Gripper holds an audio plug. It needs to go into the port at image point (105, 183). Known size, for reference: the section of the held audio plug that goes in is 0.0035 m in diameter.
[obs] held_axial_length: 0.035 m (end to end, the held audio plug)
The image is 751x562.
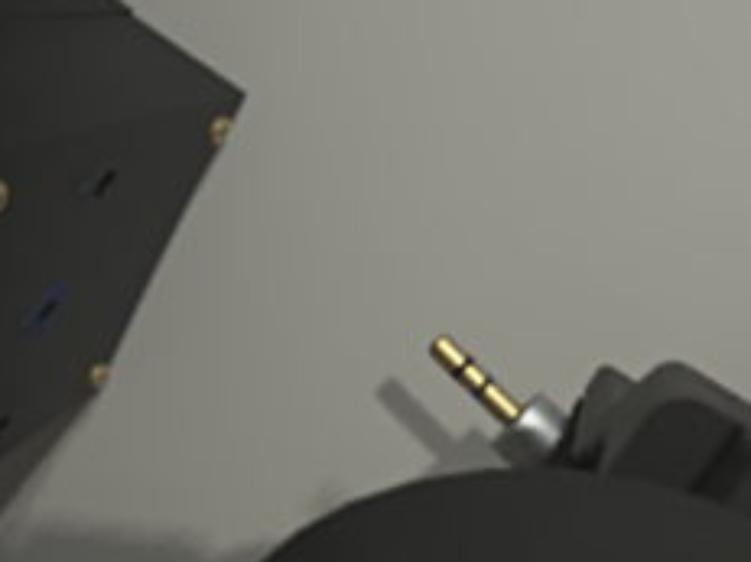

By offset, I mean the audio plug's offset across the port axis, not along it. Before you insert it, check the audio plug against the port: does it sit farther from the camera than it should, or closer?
Farther
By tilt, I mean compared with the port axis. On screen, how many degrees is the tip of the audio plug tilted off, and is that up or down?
12°, up
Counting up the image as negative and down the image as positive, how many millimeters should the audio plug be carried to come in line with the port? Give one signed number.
+7 mm
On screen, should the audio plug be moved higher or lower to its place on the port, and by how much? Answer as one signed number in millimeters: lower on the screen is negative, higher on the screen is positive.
-7 mm
